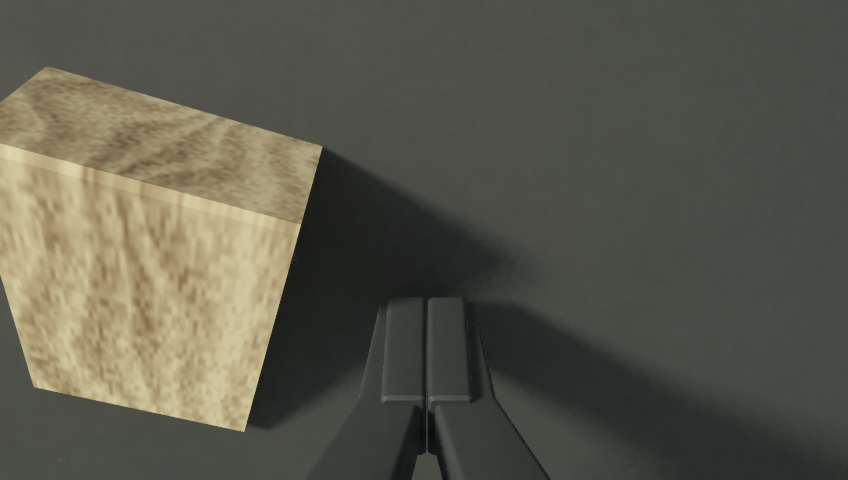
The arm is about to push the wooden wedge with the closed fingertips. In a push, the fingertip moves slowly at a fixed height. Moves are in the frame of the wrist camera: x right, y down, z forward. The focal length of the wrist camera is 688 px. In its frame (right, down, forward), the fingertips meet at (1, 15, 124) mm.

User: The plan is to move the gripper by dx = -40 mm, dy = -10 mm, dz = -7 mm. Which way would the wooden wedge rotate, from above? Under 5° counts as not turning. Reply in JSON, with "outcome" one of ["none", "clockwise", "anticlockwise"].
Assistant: {"outcome": "none"}

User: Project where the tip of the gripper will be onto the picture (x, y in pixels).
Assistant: (191, 271)

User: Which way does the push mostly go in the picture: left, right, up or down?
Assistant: left
